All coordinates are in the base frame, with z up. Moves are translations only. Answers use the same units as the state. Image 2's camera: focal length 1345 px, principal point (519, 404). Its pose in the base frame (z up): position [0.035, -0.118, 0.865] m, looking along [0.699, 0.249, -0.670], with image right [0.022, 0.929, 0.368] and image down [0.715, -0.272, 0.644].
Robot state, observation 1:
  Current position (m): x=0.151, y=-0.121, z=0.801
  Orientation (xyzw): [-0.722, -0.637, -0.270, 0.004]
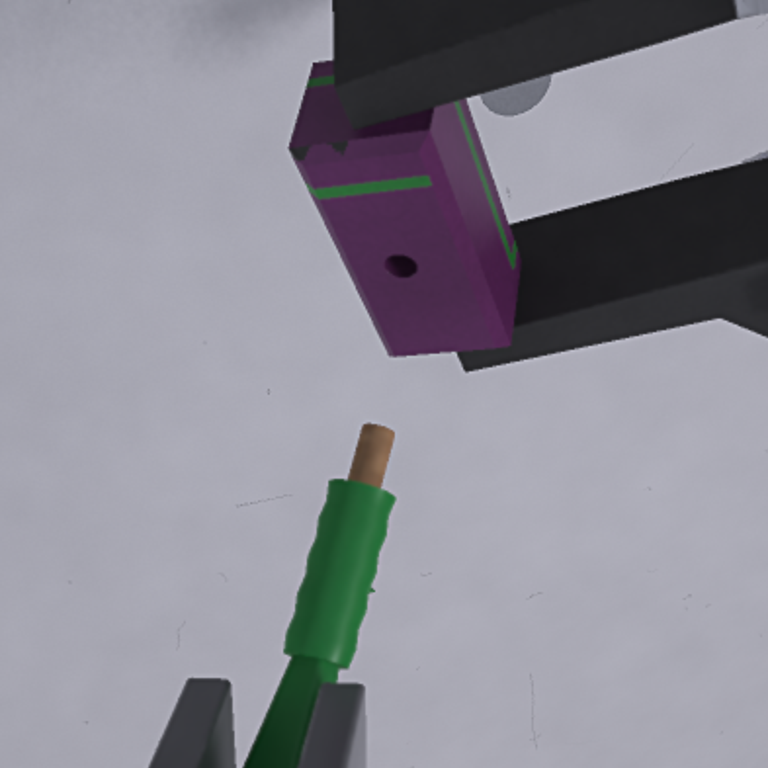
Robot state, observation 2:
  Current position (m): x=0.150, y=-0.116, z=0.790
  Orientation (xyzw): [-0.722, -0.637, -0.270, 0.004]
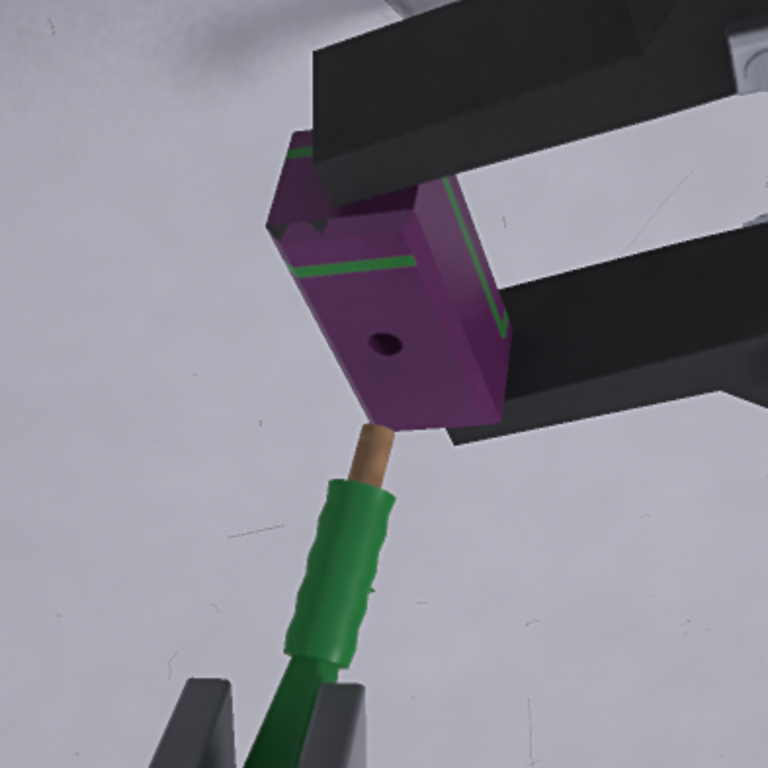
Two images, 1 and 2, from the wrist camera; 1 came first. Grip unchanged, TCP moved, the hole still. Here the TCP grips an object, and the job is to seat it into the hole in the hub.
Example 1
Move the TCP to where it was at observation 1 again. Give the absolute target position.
x=0.151, y=-0.121, z=0.801
